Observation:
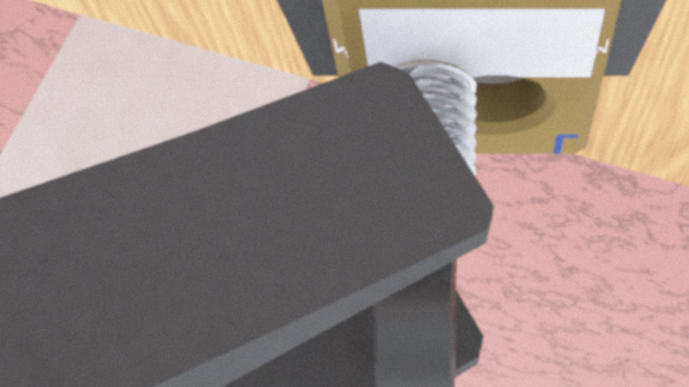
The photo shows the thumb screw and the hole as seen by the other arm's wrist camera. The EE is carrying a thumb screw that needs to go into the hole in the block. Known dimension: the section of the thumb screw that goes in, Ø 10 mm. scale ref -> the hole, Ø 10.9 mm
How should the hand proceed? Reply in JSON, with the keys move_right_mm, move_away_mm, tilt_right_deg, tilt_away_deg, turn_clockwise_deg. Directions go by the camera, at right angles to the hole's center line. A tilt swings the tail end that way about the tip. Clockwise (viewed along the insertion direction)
{"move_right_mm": 7.0, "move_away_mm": 5.1, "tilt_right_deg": 1, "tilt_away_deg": 0, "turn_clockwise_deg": 0}
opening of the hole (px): (495, 106)
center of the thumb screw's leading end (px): (428, 83)
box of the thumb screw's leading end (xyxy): [381, 58, 474, 105]
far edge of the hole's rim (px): (494, 130)
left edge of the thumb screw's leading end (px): (381, 82)
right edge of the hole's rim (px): (546, 106)
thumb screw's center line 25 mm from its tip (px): (420, 320)
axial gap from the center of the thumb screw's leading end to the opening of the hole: 0 mm
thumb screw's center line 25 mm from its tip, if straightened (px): (423, 320)
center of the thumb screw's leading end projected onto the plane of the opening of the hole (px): (428, 81)
